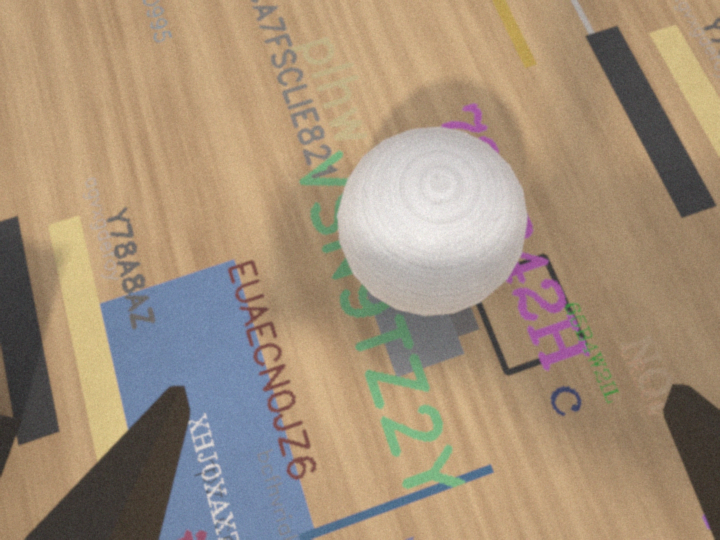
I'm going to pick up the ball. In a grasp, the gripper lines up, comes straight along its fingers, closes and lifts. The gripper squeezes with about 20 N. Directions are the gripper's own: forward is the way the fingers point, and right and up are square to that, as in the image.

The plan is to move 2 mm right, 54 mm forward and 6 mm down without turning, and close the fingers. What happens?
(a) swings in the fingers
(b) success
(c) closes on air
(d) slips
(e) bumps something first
d
